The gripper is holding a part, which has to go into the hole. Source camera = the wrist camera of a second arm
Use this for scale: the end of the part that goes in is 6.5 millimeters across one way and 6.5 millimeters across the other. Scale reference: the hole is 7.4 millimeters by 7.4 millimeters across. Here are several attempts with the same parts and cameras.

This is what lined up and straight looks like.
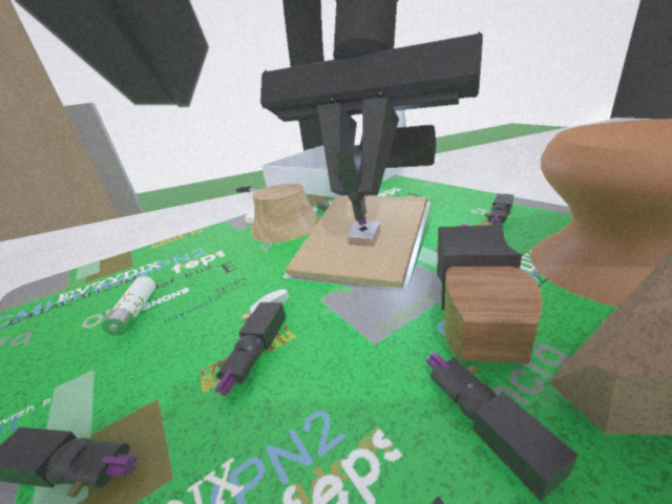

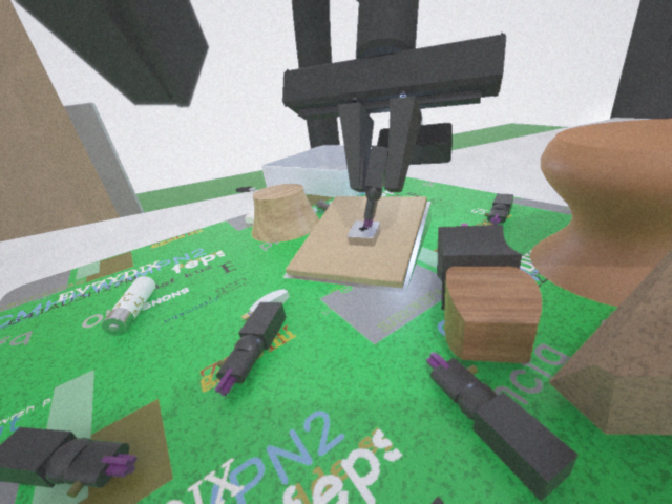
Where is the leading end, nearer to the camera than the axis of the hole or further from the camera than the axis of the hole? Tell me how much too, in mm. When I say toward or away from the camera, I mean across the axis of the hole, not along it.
Nearer, 1.5 mm
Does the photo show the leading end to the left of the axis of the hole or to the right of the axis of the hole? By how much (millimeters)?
Right, 3.3 mm
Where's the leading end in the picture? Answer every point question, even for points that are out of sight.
(367, 226)
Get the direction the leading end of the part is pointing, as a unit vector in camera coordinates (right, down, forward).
[-0.16, 0.92, 0.36]

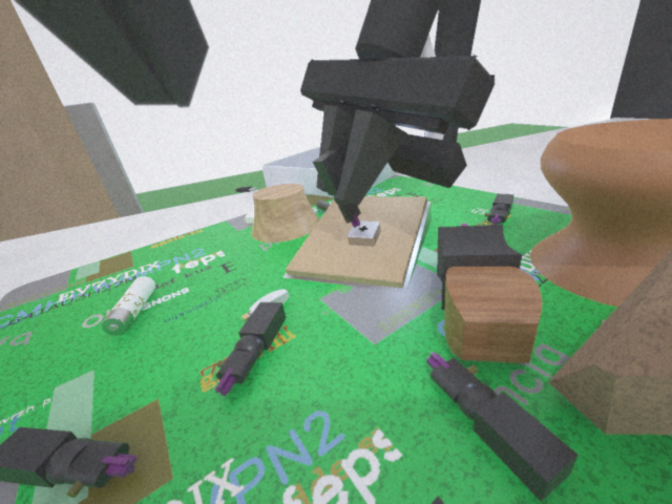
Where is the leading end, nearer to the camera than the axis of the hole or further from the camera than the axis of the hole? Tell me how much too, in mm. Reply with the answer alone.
Further, 2.0 mm
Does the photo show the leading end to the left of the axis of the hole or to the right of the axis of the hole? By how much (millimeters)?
Left, 4.3 mm
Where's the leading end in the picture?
(357, 225)
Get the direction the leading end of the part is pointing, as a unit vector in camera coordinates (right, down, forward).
[0.40, 0.76, 0.51]

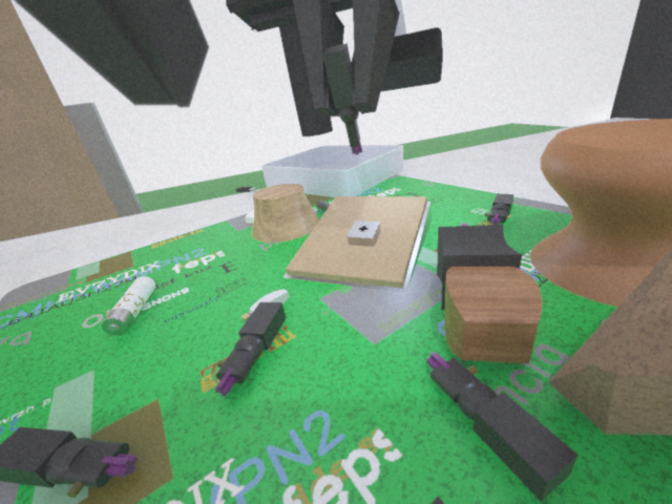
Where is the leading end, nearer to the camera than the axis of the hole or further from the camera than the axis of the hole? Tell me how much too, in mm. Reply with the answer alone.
Nearer, 2.1 mm
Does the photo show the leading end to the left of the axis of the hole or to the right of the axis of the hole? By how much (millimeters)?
Right, 5.4 mm
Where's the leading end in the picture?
(357, 152)
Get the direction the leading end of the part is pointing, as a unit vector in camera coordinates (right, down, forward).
[0.23, 0.71, 0.67]
